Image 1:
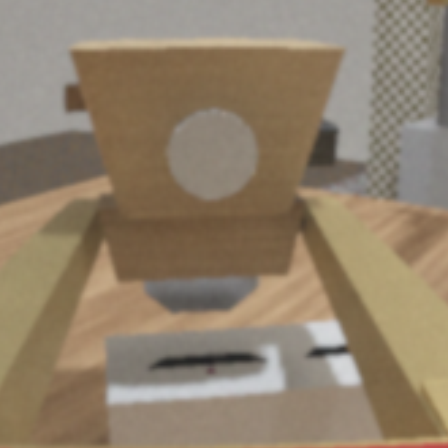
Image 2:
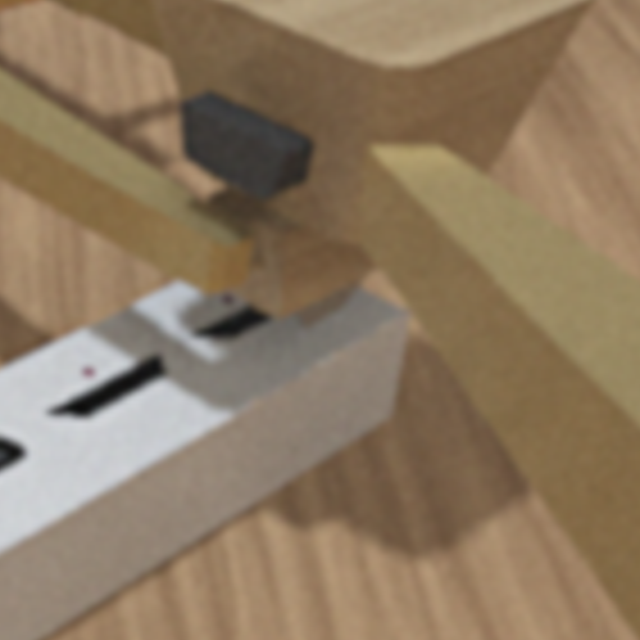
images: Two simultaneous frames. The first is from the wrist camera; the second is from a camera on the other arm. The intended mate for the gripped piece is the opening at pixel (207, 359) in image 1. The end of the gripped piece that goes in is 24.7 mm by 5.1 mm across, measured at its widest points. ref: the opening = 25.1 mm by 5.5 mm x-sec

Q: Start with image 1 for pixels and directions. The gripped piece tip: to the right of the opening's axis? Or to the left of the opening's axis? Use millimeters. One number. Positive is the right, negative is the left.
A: -1

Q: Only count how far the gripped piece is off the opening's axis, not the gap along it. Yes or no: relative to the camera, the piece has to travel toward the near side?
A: Yes

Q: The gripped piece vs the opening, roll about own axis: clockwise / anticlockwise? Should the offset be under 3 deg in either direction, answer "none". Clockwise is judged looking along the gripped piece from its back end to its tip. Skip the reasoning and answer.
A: none

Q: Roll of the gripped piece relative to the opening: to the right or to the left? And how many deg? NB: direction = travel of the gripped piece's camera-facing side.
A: Left, 2 deg
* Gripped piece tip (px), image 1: [200, 310]
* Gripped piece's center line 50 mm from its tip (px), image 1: [199, 75]
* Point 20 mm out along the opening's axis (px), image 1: [206, 267]
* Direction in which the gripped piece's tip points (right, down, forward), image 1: [-0.01, 0.94, 0.35]
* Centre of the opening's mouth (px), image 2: [253, 314]
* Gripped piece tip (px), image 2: [317, 314]
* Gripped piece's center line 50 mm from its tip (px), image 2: [364, 15]
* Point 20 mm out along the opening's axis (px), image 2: [268, 206]
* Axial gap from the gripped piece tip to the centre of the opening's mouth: 6 mm
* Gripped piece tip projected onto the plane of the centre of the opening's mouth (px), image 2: [312, 347]
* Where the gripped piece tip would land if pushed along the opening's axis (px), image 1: [201, 336]

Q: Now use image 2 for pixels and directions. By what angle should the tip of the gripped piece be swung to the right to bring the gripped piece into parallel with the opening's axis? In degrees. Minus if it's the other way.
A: 0

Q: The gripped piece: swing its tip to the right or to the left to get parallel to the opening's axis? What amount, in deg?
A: 0 deg
